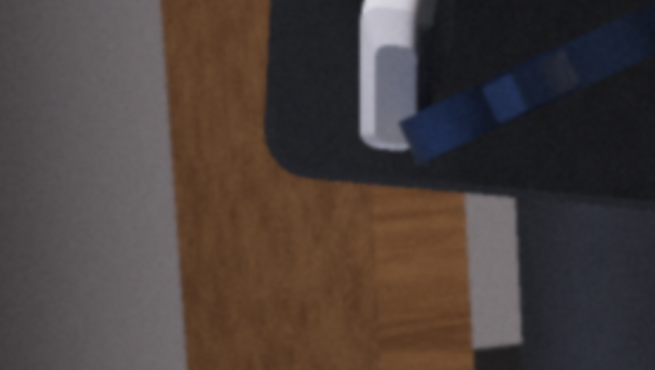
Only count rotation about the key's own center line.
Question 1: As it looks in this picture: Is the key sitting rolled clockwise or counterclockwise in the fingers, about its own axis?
counterclockwise

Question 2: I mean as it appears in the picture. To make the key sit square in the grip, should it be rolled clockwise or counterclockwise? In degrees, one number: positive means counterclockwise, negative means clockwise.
-30

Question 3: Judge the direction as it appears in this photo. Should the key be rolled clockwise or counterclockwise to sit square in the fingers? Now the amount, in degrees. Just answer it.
clockwise, 30 deg

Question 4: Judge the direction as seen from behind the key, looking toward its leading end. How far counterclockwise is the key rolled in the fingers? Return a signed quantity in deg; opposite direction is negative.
-30
